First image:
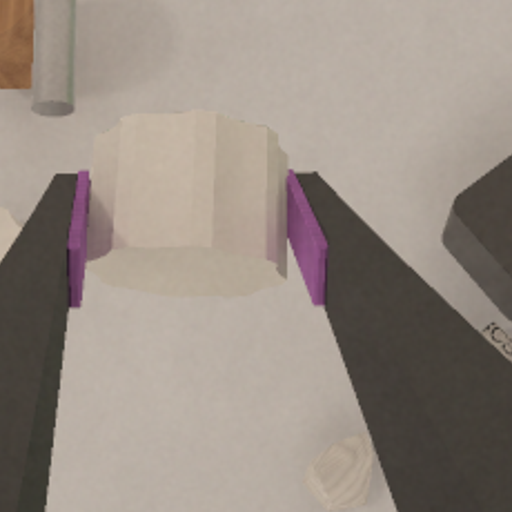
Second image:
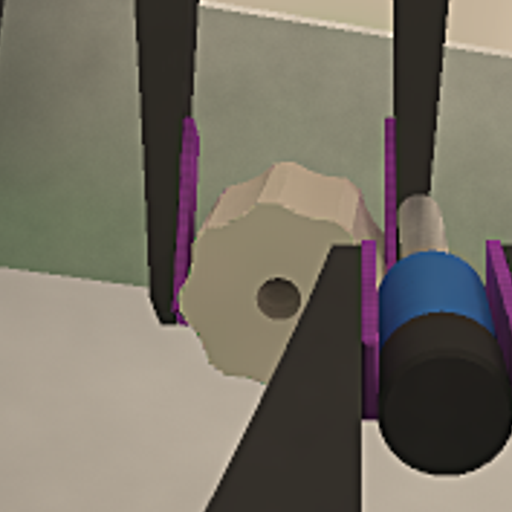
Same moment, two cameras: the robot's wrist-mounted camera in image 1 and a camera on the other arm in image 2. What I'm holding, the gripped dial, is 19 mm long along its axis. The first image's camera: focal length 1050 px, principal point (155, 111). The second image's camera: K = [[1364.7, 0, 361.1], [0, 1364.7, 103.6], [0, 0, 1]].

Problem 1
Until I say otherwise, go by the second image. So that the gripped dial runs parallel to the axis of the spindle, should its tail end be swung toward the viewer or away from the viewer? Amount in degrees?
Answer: 2 degrees away
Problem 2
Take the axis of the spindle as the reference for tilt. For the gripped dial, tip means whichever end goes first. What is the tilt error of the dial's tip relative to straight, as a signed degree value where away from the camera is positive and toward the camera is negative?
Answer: +2°
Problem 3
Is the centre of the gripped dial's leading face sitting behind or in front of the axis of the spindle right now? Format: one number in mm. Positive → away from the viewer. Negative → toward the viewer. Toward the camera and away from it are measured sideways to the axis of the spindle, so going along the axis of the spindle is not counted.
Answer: +13
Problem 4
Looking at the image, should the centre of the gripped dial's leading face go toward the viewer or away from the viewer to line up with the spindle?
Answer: toward
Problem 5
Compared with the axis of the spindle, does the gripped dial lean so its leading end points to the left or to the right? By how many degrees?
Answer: 4 degrees left
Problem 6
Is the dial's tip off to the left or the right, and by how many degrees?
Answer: The left, 4°
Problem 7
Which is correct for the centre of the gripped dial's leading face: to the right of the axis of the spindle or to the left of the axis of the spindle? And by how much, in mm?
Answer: 19 mm left
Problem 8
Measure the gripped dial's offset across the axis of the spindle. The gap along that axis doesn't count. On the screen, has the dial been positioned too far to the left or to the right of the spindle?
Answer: It has been positioned too far to the left.
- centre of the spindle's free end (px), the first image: (53, 109)
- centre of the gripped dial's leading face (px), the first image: (190, 147)
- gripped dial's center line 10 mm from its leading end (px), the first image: (187, 213)
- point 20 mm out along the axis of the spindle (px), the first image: (49, 256)
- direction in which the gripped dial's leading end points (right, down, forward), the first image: [0.06, -0.92, 0.40]
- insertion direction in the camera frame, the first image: [-0.01, -0.93, 0.37]
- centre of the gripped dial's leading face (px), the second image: (278, 299)
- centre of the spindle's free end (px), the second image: (419, 215)
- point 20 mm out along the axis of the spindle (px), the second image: (413, 175)
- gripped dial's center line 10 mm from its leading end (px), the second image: (287, 272)
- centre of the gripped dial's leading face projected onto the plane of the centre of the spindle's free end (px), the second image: (278, 302)
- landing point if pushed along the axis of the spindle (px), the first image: (190, 140)
